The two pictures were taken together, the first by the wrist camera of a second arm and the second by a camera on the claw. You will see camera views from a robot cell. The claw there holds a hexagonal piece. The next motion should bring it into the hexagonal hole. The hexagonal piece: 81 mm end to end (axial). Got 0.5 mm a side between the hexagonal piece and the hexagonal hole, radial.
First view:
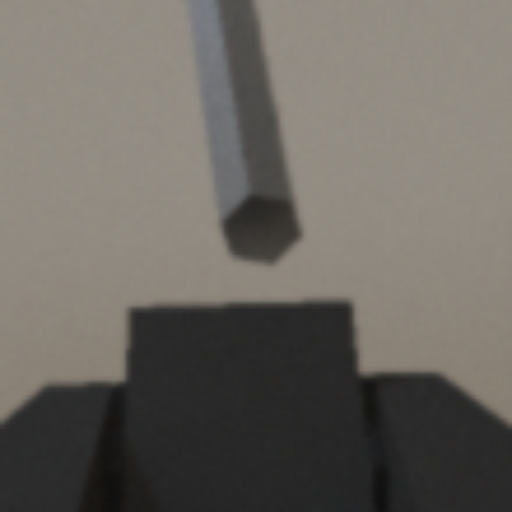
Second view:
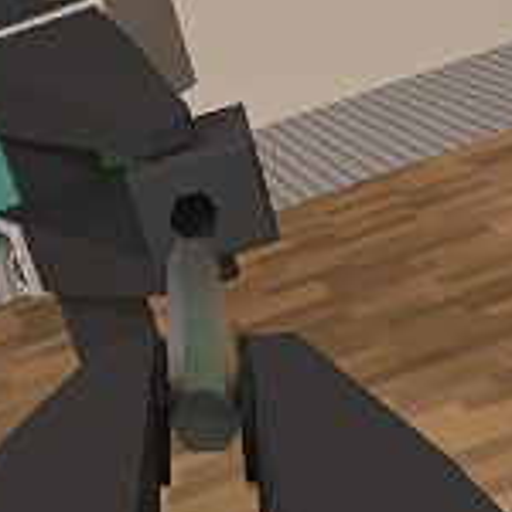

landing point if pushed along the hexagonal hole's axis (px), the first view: (269, 375)
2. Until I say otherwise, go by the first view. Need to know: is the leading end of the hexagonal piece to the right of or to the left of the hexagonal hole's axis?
right
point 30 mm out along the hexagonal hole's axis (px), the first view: (246, 187)
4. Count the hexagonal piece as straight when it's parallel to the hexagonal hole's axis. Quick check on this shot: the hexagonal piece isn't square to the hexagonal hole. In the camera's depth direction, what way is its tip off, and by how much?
Toward the camera, 2°
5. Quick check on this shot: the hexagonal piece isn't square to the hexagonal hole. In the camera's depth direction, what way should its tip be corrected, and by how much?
Away from the camera, 2°
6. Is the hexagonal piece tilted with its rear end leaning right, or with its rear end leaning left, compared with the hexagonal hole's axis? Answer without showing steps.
left
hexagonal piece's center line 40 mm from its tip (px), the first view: (225, 25)
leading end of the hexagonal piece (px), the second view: (192, 261)
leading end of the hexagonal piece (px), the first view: (261, 230)
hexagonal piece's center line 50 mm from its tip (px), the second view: (199, 344)
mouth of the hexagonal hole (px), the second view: (195, 217)
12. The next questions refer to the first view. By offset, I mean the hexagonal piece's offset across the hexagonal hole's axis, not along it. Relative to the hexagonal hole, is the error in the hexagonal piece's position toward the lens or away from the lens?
Toward the lens
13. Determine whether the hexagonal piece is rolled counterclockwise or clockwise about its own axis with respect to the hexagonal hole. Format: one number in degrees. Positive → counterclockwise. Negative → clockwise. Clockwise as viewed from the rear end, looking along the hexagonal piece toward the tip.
-15
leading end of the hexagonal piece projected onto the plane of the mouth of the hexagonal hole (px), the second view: (191, 226)
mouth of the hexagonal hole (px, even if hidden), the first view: (254, 387)
